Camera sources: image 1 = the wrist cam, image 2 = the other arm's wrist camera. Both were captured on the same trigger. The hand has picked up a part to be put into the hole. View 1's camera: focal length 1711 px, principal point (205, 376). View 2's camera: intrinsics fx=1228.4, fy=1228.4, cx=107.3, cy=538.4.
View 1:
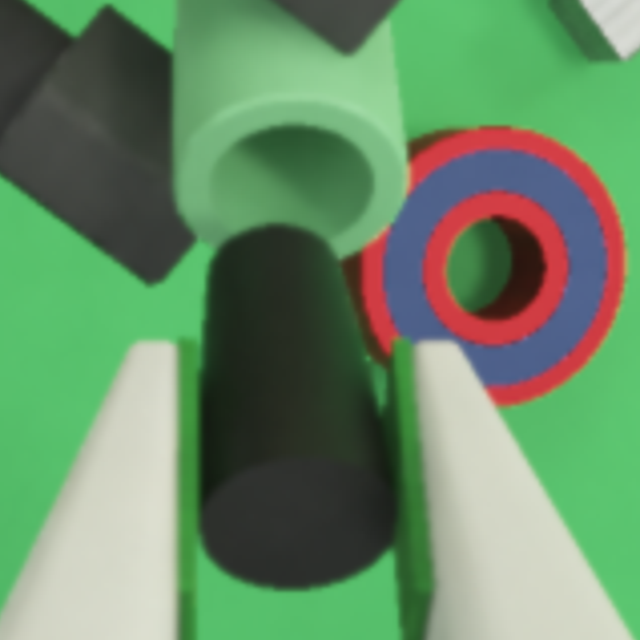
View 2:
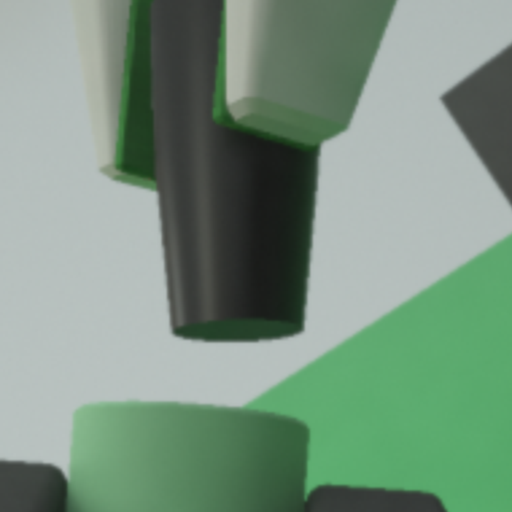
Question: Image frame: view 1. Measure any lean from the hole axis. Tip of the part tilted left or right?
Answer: Left
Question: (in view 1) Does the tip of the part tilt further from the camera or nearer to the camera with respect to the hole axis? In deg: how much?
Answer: 4.1 degrees further
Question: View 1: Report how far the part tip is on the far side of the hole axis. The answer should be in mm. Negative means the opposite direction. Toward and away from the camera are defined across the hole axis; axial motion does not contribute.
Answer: +2
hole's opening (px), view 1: (290, 188)
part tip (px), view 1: (273, 275)
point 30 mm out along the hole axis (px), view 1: (310, 511)
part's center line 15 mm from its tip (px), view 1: (288, 423)
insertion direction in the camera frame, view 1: [-0.01, -0.75, 0.66]
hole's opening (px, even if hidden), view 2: (191, 417)
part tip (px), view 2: (237, 331)
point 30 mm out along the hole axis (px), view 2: (222, 19)
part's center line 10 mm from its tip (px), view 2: (236, 198)
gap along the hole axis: 7 mm
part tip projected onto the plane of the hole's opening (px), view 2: (230, 420)
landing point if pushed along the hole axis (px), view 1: (270, 213)
